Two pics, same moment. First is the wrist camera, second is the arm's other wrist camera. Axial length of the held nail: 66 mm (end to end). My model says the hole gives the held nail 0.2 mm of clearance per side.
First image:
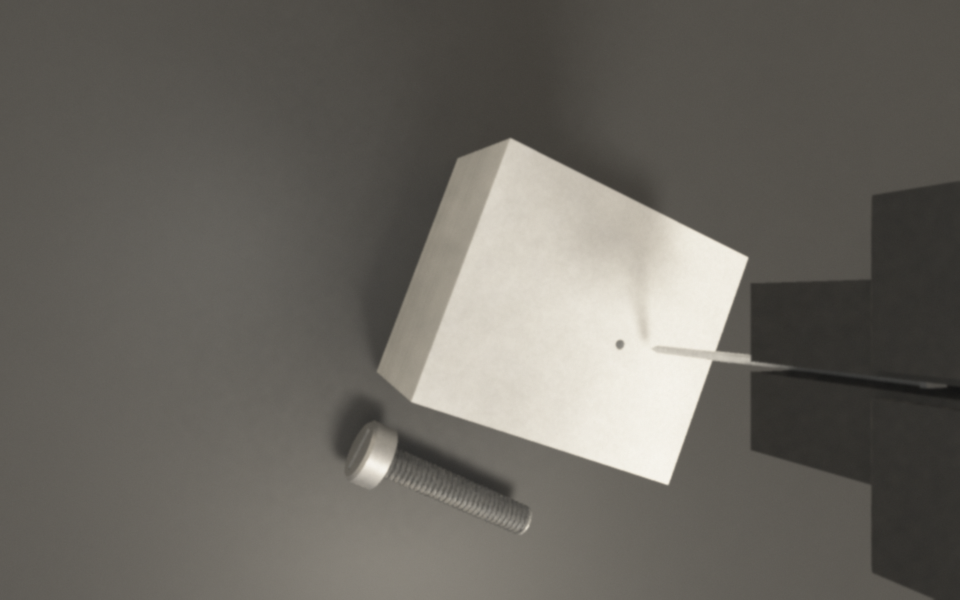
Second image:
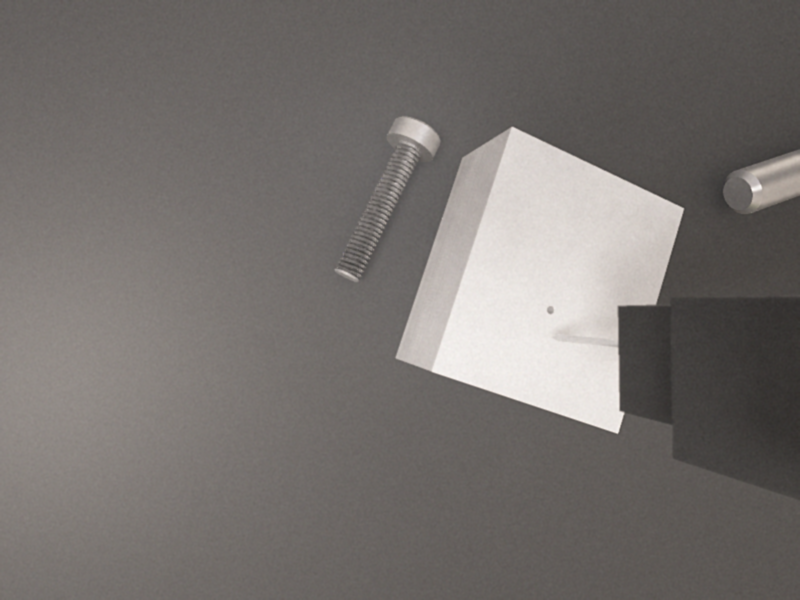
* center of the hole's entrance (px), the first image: (620, 344)
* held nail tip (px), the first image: (651, 348)
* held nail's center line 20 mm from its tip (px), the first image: (710, 355)
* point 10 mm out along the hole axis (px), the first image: (645, 350)
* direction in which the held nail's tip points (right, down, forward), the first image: [-0.35, 0.00, 0.94]
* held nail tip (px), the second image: (551, 336)
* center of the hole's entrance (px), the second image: (550, 310)
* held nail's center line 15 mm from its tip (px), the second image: (588, 340)
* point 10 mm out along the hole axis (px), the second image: (571, 310)
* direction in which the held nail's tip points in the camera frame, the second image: [-0.35, 0.00, 0.94]
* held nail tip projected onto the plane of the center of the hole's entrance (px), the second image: (548, 336)
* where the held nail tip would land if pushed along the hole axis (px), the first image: (646, 347)
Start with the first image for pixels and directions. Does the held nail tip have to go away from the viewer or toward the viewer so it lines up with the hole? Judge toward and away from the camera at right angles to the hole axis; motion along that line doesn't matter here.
toward
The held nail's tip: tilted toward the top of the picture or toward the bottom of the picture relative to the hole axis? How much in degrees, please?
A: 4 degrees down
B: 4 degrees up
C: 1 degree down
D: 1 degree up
A
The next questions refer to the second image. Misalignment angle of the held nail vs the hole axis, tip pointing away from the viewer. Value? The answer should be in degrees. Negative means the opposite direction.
-4
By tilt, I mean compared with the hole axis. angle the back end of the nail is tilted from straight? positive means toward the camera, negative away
-4°
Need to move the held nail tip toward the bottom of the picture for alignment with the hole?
no
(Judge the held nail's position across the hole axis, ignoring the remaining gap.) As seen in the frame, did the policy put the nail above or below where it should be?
Below
